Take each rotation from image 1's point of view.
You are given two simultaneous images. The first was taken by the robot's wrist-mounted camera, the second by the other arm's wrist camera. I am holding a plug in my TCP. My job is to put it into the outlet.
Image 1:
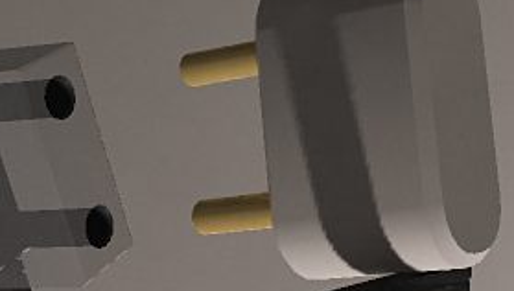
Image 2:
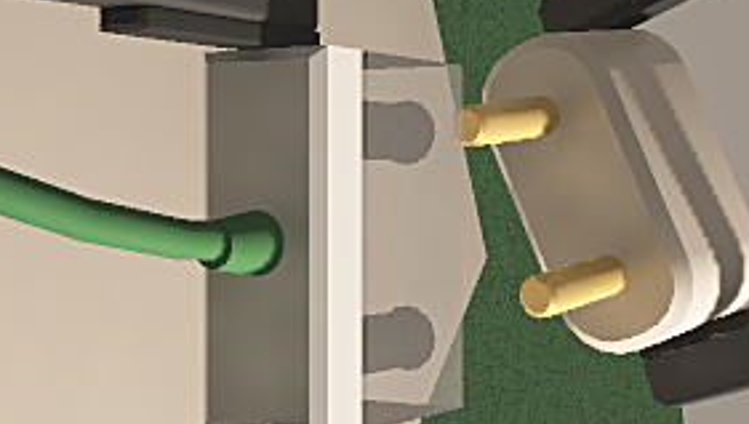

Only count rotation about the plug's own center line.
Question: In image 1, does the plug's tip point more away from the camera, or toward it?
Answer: away
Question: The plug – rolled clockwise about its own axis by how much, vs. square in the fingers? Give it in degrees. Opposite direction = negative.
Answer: 2
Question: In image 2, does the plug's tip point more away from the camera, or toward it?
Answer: toward
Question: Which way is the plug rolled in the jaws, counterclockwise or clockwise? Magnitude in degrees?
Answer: 2 degrees clockwise
